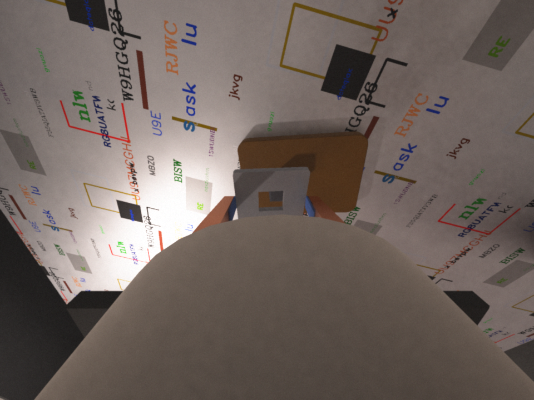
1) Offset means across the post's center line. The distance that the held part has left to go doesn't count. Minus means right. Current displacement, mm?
6 mm

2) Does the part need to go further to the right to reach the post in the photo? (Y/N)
Y

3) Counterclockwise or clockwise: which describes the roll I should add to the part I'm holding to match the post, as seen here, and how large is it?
Counterclockwise, 5°.

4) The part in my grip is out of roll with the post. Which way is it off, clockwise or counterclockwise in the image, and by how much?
Clockwise, by 5°.

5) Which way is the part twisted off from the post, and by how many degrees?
Clockwise, 5°

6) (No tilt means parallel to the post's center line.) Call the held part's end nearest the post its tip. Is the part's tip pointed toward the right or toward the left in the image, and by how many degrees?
Toward the left, 11°

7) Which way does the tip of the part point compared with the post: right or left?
Left

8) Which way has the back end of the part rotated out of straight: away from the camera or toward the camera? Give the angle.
Away from the camera, 6°

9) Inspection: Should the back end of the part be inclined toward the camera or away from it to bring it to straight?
The back end should be inclined 6° toward the camera.

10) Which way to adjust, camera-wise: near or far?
Far.

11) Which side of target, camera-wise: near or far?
Near.
